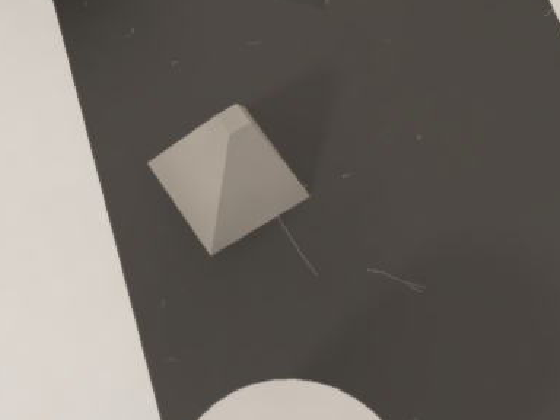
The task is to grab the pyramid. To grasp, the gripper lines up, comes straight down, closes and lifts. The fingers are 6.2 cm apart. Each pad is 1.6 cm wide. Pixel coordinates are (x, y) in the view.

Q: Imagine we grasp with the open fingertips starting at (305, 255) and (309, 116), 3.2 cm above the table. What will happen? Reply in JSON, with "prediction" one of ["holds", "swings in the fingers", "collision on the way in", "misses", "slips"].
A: {"prediction": "misses"}
